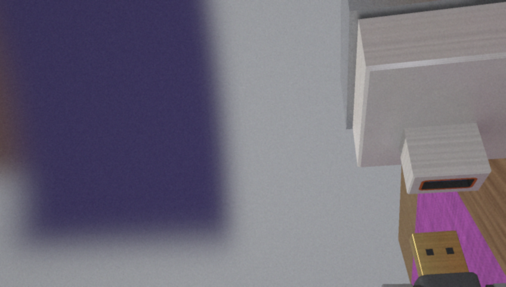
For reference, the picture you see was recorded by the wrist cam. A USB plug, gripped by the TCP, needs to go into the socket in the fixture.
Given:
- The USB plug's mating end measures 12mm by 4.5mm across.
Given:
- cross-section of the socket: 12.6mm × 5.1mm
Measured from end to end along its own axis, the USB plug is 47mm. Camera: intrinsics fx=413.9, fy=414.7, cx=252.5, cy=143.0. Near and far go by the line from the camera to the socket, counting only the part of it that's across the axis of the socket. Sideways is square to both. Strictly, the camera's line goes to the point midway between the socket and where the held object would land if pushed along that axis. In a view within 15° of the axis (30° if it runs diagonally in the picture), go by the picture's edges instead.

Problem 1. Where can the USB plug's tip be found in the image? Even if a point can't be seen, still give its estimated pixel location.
(432,234)
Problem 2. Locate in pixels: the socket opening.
(447,184)
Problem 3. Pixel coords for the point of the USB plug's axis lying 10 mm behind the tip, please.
(442,269)
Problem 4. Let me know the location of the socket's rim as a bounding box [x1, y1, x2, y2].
[420, 178, 475, 189]
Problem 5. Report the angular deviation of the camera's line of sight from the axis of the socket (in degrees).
67
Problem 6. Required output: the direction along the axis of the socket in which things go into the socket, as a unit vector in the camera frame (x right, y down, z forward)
[0.02, -0.86, 0.51]
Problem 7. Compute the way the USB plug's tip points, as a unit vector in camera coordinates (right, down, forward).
[-0.03, -0.83, 0.56]
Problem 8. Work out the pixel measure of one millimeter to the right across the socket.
4.1
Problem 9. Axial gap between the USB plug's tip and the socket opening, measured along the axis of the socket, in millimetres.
9.4 mm
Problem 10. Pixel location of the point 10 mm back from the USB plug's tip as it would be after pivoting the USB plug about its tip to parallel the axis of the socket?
(439,270)
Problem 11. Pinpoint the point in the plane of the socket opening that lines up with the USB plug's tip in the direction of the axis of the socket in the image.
(425,203)
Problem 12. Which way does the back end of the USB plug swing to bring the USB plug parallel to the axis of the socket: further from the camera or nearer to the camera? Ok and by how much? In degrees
1° further
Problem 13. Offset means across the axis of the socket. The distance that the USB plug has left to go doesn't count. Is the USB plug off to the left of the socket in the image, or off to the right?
It's off to the left.
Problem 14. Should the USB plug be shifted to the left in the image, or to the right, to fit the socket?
It should be shifted to the right.
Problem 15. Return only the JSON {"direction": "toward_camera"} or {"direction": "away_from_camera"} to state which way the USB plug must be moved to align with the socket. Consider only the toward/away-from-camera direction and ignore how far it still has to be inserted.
{"direction": "toward_camera"}
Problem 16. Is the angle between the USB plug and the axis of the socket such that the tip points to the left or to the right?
left
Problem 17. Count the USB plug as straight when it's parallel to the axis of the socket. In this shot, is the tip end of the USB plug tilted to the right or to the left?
It's tilted to the left.
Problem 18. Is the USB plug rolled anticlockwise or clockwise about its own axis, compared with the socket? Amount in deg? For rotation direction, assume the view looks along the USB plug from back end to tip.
3° clockwise
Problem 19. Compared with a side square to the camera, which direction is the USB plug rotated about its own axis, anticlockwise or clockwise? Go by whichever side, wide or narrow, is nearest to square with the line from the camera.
clockwise
